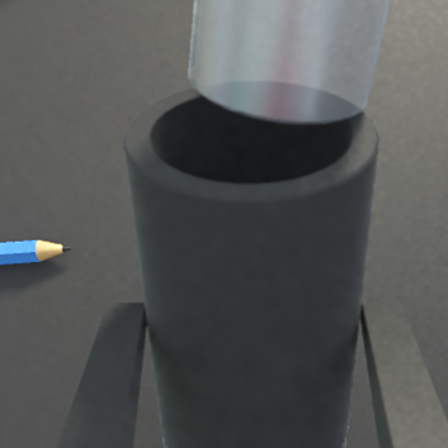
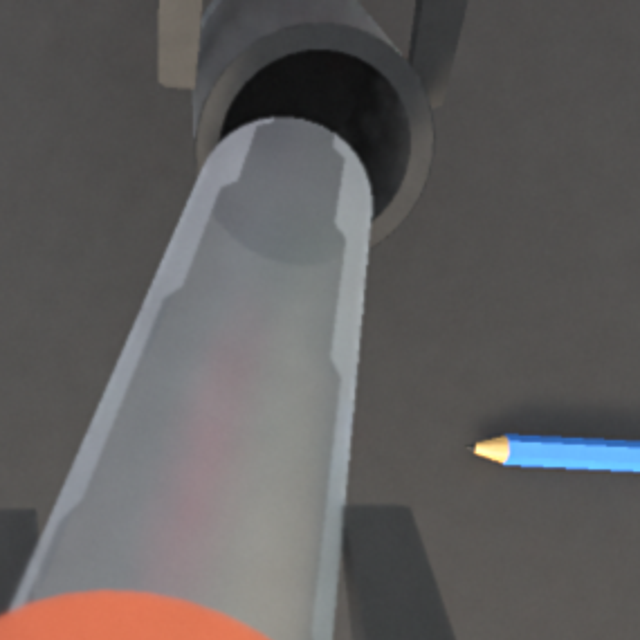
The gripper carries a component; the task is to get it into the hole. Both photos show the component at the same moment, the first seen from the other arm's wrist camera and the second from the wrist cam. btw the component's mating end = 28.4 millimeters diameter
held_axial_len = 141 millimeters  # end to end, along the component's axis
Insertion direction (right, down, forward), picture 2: [0.00, -0.49, 0.87]

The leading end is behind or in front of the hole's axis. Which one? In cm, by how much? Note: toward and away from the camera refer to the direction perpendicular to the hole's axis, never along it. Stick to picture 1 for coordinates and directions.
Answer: Behind, 0.8 cm
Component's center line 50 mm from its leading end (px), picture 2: (250, 333)
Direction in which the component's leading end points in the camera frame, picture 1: [-0.13, 0.81, 0.57]
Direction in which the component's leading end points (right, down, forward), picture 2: [0.15, -0.54, 0.83]
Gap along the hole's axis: 0.3 cm
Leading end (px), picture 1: (277, 91)
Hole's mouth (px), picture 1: (251, 131)

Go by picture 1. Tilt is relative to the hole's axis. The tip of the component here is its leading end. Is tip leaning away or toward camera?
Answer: toward
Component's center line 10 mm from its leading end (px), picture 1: (287, 27)
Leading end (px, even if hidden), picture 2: (283, 204)

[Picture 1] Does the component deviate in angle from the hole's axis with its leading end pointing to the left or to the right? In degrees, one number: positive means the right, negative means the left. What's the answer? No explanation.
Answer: -8
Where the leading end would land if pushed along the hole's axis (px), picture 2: (281, 200)
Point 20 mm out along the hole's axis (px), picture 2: (326, 182)
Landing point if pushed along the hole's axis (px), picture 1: (277, 107)
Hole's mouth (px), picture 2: (314, 150)

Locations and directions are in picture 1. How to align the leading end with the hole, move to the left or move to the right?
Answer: Left

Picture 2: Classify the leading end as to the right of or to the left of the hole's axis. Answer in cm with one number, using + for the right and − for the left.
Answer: -0.7
